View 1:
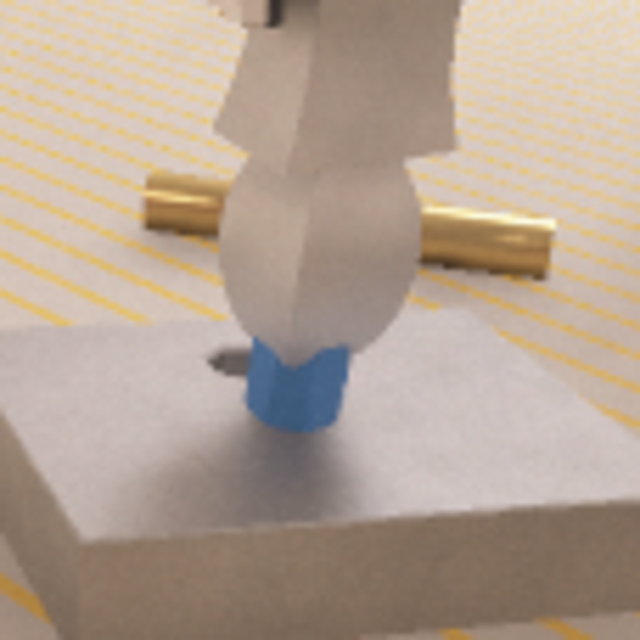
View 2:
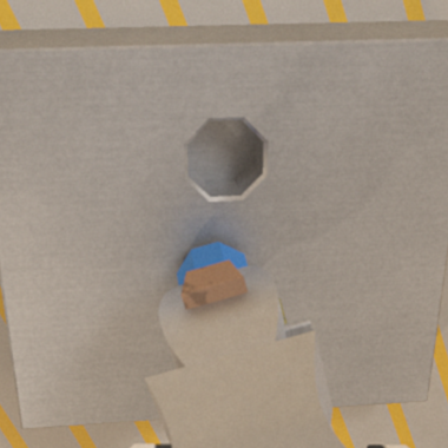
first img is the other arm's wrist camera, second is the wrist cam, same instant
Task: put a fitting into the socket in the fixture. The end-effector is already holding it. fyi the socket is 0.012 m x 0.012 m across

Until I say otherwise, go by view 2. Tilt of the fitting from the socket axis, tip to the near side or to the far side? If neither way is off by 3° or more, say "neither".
Near side
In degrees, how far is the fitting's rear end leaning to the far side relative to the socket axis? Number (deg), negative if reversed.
6
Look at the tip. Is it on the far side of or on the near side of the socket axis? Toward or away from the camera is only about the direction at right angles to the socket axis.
Far side
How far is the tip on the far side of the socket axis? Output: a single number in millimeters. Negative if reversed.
16.6
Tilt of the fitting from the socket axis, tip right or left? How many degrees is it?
Right, 2°
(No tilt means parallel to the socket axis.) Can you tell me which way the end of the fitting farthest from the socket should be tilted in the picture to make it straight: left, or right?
Right
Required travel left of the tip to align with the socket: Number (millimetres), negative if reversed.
-8.1
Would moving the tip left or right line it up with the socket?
Right
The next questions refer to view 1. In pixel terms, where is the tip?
[292, 410]
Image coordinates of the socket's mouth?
[257, 362]
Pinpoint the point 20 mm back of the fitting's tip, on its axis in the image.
[317, 255]
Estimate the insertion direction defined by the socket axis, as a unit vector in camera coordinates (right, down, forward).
[-0.07, 0.85, 0.52]
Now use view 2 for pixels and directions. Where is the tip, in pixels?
[213, 271]
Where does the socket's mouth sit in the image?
[226, 160]
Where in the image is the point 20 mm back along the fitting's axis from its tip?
[228, 339]
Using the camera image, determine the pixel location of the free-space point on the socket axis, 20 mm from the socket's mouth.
[245, 204]
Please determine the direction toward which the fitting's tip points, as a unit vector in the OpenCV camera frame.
[-0.13, -0.63, 0.76]
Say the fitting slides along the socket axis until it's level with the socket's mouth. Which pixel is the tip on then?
[212, 269]
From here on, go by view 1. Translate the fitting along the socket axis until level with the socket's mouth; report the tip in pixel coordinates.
[291, 416]
